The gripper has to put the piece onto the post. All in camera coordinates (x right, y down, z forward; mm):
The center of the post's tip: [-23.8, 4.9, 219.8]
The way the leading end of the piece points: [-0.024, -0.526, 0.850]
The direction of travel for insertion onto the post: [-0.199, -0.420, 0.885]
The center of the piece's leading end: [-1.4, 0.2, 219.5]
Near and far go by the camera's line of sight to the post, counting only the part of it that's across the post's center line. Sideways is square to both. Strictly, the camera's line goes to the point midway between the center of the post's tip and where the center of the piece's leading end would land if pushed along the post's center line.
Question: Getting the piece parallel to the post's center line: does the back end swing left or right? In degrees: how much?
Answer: Right, 11°
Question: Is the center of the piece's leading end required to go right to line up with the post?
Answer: No
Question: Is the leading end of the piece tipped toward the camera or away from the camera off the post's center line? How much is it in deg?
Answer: Toward, 4°
